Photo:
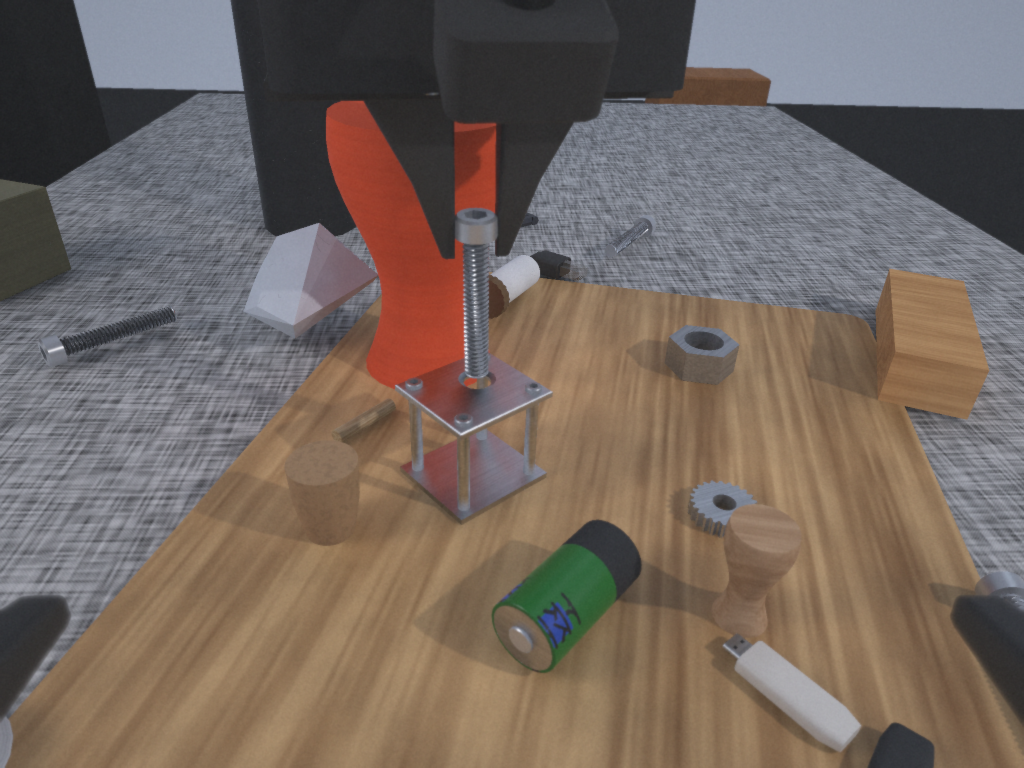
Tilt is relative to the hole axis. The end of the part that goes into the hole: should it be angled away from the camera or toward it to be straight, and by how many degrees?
Toward the camera, 2°

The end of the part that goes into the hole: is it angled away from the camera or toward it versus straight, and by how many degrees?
Away from the camera, 2°

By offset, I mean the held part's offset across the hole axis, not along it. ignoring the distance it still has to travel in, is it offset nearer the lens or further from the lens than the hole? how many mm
further from the lens, 2.7 mm

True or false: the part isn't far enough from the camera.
False

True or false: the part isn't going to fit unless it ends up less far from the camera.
True
